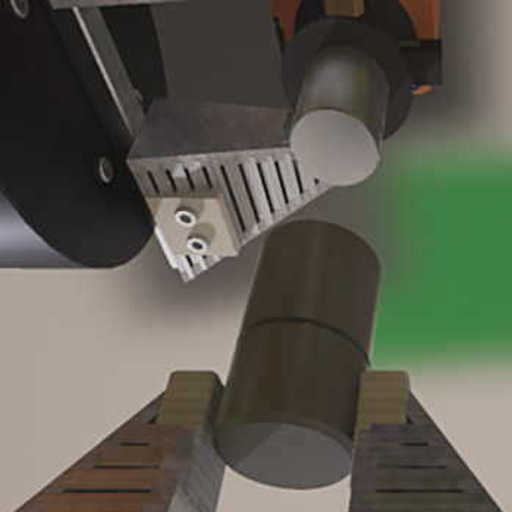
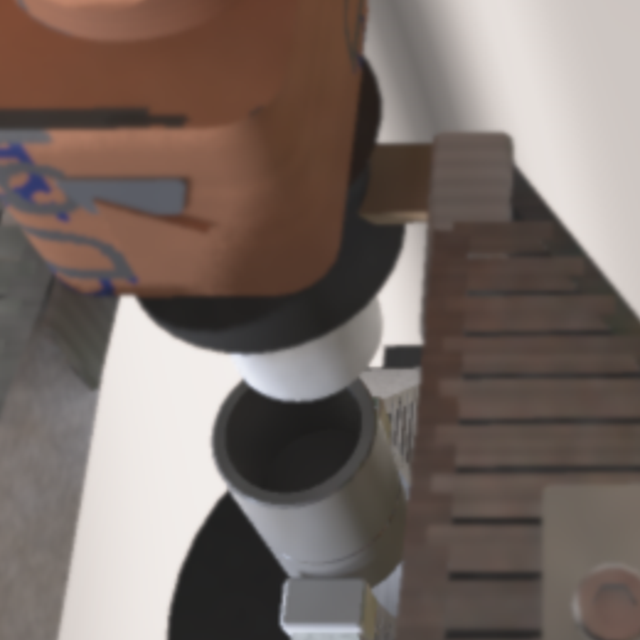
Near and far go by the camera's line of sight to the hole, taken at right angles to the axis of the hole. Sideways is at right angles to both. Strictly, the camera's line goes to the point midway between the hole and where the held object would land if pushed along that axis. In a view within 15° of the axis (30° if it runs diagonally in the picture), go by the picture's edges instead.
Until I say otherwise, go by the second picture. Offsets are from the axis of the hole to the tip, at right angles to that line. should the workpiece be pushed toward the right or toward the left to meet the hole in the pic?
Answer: toward the left

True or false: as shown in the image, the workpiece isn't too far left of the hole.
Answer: True
